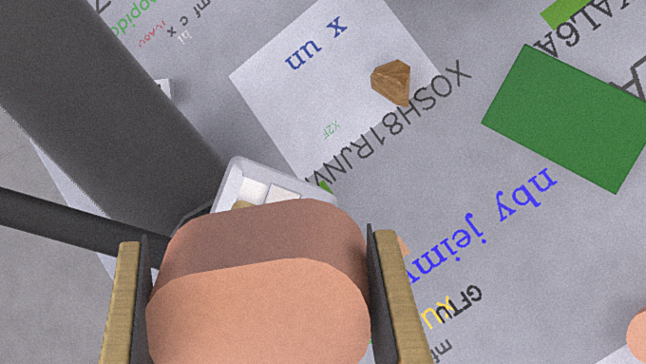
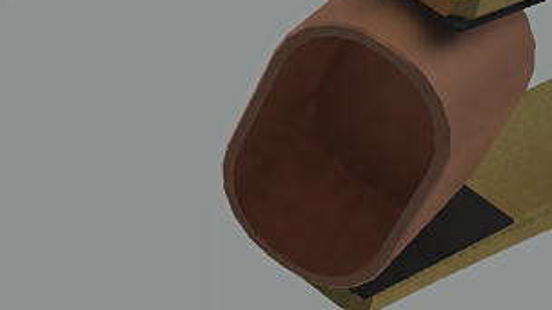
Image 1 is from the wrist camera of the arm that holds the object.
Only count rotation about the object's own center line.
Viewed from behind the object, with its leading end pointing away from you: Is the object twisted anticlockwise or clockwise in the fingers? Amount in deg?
Anticlockwise, 10.7°

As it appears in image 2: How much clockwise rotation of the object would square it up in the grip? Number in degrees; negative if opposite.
-10.7

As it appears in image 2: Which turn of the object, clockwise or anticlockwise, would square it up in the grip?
Anticlockwise

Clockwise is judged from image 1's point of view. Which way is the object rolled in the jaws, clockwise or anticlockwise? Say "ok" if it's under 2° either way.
Anticlockwise
